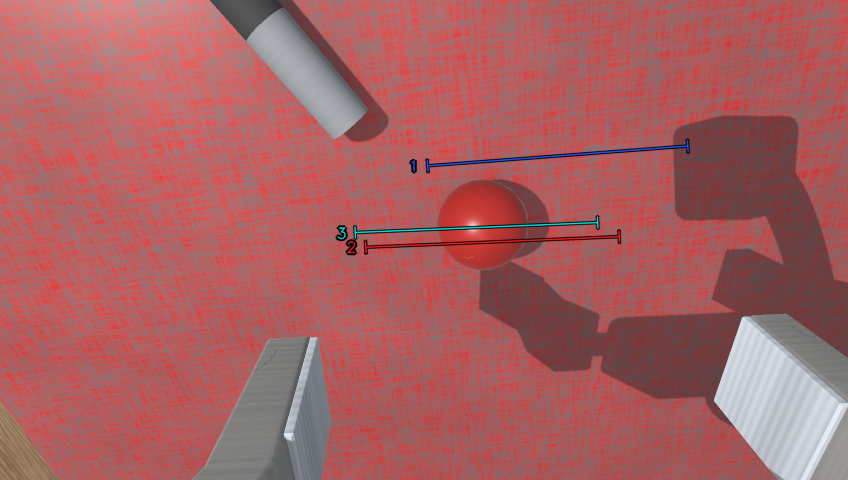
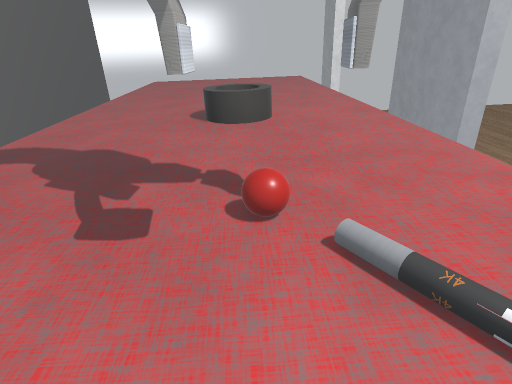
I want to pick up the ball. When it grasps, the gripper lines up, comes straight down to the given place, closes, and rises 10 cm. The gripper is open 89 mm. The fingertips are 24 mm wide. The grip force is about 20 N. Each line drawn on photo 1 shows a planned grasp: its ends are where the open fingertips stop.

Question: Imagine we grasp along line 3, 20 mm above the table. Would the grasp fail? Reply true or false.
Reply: false

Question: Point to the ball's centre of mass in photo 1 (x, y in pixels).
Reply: (482, 224)
